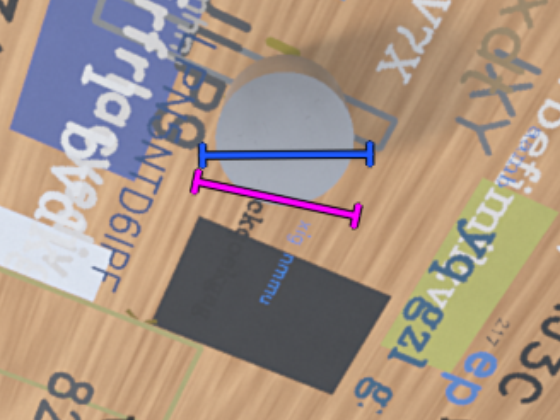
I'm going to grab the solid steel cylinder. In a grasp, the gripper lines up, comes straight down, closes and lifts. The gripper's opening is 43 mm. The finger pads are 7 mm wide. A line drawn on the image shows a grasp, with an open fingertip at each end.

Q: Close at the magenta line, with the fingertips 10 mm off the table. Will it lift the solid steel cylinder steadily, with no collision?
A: No
